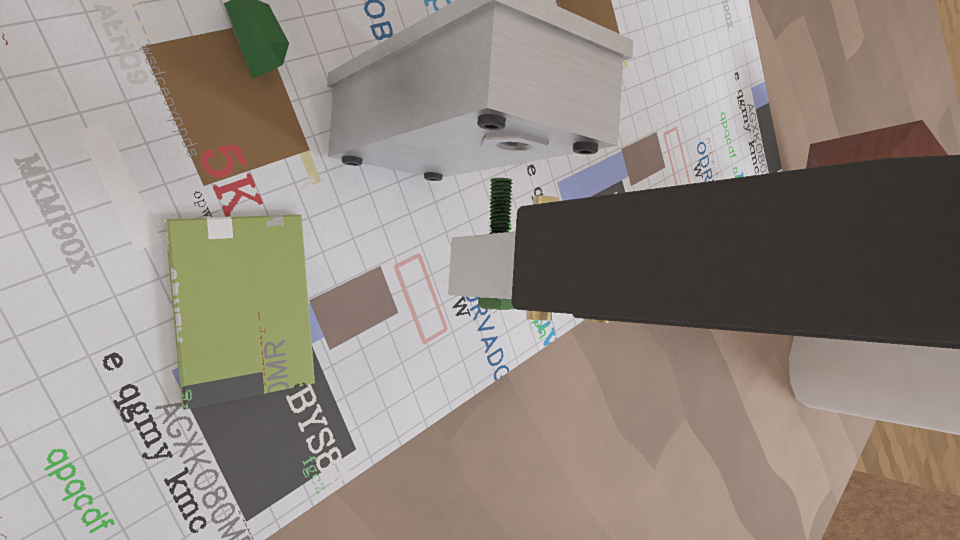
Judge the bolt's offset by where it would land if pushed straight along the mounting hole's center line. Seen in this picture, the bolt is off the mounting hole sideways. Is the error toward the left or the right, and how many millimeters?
Toward the left, 2.6 mm
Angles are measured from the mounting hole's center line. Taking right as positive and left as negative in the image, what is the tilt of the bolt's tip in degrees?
-2°
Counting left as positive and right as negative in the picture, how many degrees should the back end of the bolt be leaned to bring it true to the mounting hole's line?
2°
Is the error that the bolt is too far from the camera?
Yes
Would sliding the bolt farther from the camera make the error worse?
Yes
